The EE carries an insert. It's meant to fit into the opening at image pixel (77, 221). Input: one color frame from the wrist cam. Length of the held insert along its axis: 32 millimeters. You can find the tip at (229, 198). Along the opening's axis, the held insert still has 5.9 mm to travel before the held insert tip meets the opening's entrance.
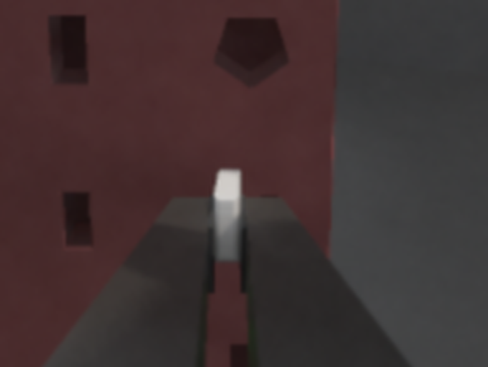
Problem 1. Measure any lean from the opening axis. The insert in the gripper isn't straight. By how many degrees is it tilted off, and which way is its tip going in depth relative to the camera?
15.2°, tip away from the camera
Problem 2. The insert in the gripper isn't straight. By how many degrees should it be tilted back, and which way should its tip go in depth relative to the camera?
15.2°, tip toward the camera
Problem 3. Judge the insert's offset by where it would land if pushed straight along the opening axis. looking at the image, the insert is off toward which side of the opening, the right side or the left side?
the right side
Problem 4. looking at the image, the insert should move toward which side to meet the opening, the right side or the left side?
the left side
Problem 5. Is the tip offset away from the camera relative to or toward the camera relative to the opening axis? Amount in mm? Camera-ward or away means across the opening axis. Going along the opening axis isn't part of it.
14.7 mm toward
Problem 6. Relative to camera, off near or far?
Near
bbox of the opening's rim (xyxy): [62, 193, 91, 248]
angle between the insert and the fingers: 9.5°
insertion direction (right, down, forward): [0.00, -0.26, 0.97]
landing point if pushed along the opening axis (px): (229, 186)
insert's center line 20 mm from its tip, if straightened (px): (230, 245)
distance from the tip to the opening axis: 33.8 mm
